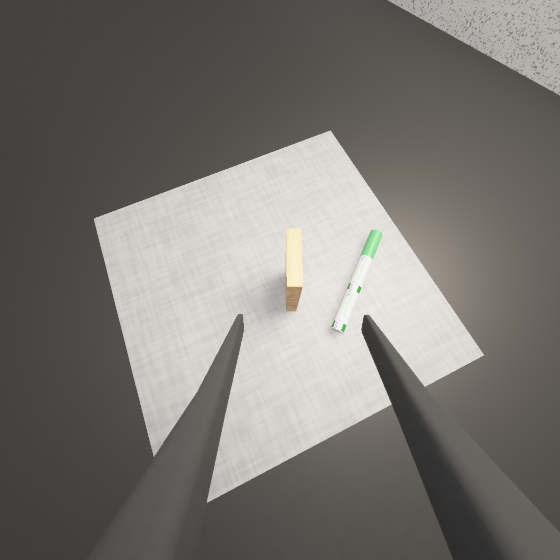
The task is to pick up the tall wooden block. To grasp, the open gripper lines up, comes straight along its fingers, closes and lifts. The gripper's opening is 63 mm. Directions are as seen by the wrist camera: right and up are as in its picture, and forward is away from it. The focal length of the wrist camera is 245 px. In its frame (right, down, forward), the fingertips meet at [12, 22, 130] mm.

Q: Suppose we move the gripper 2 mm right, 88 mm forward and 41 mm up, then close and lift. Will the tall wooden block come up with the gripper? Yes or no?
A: Yes

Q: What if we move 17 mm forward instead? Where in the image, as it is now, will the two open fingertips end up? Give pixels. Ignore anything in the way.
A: [247, 316] and [352, 317]

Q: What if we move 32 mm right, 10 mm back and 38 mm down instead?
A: [305, 403] and [434, 404]
